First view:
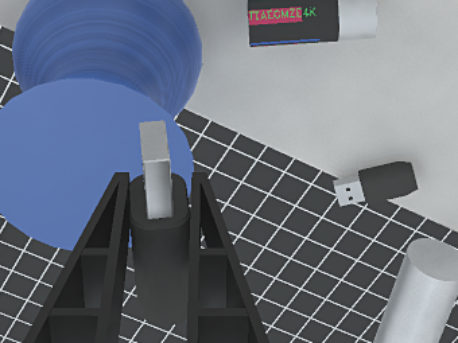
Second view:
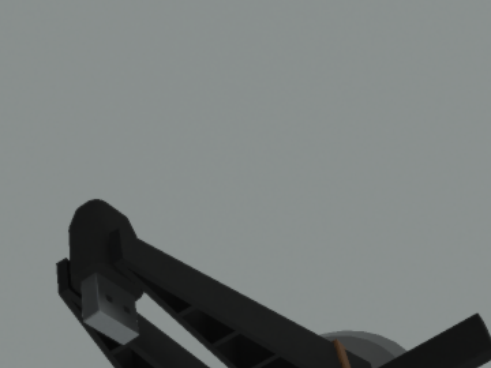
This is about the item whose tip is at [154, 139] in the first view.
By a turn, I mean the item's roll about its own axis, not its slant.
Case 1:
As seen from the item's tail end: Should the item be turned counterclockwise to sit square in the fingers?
Yes
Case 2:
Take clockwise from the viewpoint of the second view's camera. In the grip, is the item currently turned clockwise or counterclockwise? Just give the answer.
Counterclockwise
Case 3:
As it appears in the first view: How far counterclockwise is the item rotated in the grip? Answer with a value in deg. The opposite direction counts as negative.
7
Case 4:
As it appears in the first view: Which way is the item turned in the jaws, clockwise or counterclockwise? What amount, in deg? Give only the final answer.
Counterclockwise, 7°
